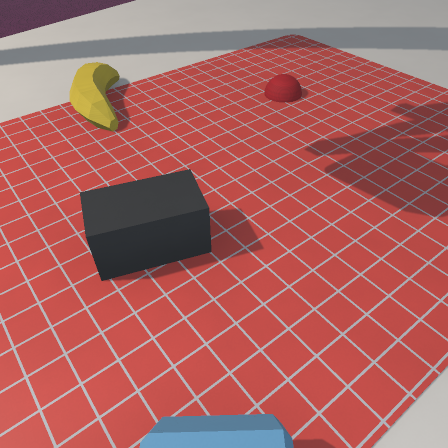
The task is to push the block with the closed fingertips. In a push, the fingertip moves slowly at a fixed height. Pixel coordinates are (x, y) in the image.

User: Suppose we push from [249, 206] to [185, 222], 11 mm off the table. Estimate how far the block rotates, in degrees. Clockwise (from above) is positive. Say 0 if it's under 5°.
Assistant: 0
